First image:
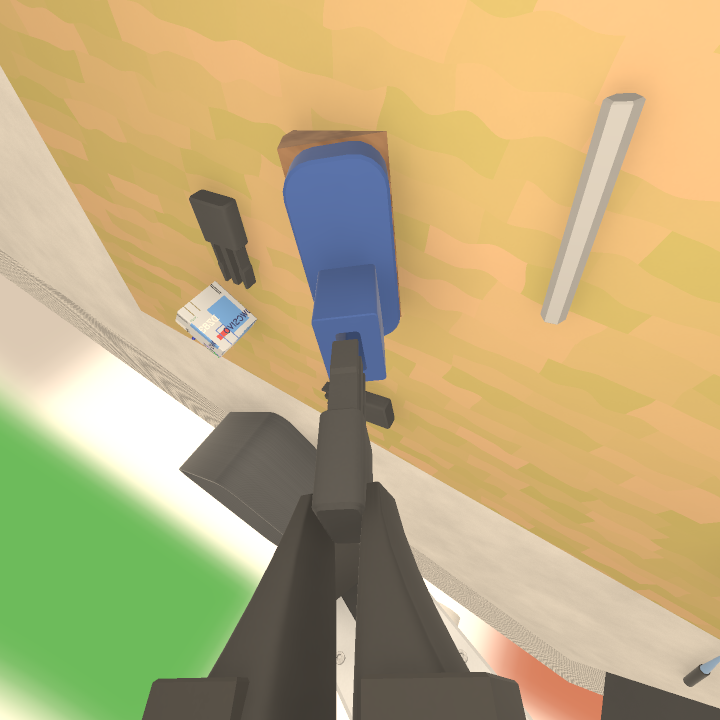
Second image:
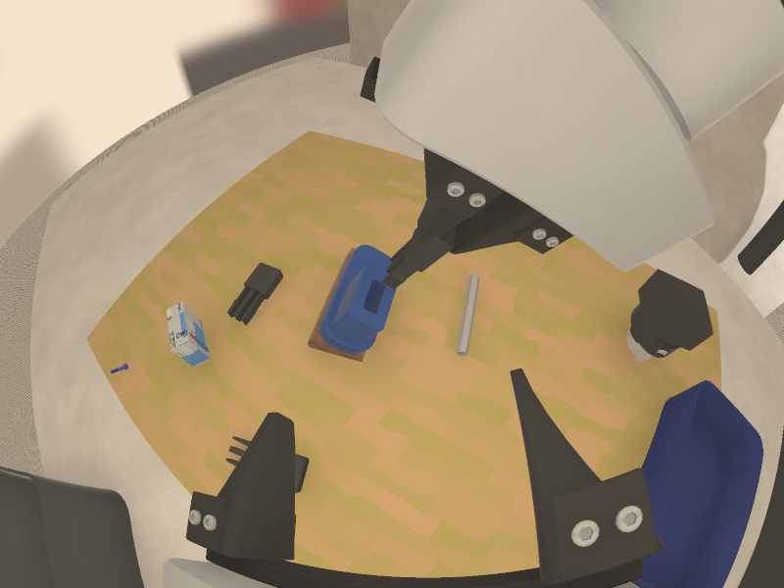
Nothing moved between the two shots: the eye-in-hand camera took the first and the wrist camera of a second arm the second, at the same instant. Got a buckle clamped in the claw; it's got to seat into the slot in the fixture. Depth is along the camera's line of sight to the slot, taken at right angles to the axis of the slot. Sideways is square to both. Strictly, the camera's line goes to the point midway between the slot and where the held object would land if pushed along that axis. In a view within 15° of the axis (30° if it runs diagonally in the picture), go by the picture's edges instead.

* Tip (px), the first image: [349, 359]
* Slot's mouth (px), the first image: [351, 353]
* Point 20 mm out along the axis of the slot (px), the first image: [350, 398]
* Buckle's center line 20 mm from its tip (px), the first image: [348, 414]
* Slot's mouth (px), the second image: [374, 296]
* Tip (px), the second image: [392, 273]
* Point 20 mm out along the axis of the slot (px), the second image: [391, 281]
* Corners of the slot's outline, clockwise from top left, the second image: [373, 278], [386, 285], [376, 315], [362, 308]
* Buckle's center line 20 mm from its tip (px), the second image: [412, 256]
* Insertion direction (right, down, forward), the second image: [-0.47, 0.37, 0.80]
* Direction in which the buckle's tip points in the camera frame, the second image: [-0.47, 0.37, 0.80]
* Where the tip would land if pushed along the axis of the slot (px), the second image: [381, 282]
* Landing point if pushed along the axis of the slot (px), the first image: [350, 331]
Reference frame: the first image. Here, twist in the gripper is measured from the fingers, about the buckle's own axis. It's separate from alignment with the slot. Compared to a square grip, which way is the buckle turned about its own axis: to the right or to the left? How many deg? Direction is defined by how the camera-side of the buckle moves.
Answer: 15° right
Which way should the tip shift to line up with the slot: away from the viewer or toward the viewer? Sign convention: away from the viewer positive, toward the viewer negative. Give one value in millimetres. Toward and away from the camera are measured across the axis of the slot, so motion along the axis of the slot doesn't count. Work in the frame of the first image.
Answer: 10
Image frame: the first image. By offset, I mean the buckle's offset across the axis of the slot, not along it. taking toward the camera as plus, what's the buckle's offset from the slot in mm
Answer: +10 mm
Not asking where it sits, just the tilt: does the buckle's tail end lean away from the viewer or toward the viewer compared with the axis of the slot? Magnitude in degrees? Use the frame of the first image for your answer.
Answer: 0°
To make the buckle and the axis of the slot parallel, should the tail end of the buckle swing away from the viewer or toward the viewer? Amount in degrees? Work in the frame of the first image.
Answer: 0°
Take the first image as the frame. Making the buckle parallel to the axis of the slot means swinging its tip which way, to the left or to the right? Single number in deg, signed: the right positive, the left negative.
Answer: 0
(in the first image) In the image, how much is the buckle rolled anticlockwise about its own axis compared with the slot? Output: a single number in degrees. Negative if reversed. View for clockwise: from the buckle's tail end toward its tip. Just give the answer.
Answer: 0
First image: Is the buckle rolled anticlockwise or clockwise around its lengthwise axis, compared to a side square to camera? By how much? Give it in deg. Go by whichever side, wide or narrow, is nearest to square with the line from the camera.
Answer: 10° anticlockwise
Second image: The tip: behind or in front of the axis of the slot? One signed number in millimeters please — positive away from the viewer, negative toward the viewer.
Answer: 10
